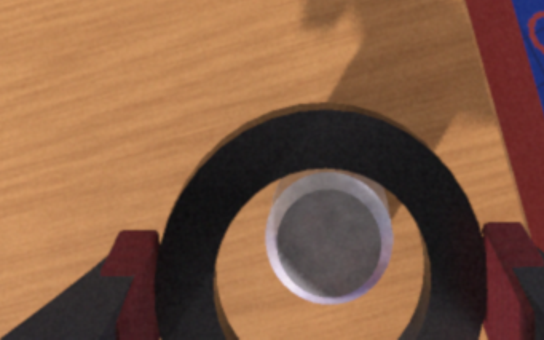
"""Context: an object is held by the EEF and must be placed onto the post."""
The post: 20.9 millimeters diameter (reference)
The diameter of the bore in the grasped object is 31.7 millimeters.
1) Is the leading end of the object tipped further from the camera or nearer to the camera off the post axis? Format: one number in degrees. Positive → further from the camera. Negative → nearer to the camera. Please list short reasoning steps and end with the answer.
If it were straight, the object would be seen about 24° from end-on
It's seen about 23° from end-on
Its tail end leans 24 - 23 = 1° nearer to the camera, so its leading end points further from the camera
Final answer: 1
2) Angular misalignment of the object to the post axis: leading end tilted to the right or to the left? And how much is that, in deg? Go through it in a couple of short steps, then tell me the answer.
Leading end at (320, 266)
10 mm back along its center line: (325, 297)
If it were straight, that would be at (319, 299)
The difference has a component of 6.7 px to the right
At about 7.2 px/mm, that's 6.7 / 7.2 = 0.9 mm
Its tail end leans asin(0.9 / 10) = 5° that way, so its leading end points to the left
Final answer: 5° left
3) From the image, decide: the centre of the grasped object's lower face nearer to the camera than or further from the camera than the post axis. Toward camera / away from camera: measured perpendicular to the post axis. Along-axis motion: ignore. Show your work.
Leading end at (320, 266), post at (328, 243)
Gap along the axis ≈ 6.4 mm
Pushed straight on, it lands at (321, 248)
Its miss has a component of 5.3 px further from the camera
Scale that way ≈ 6.43 px/mm
Offset = 5.3 / 6.43 = 0.8 mm
Final answer: further
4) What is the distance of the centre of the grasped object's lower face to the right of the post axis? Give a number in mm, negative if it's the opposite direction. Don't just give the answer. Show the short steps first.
Leading end at (320, 266), post at (328, 243)
Gap along the axis ≈ 6.4 mm
Pushed straight on, it lands at (321, 248)
Its miss has a component of 6.6 px to the left
Scale that way ≈ 6.21 px/mm
Offset = 6.6 / 6.21 = 1.1 mm
Final answer: -1.1
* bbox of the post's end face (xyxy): [276, 189, 380, 297]
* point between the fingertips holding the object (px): (321, 279)
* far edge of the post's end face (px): (326, 297)
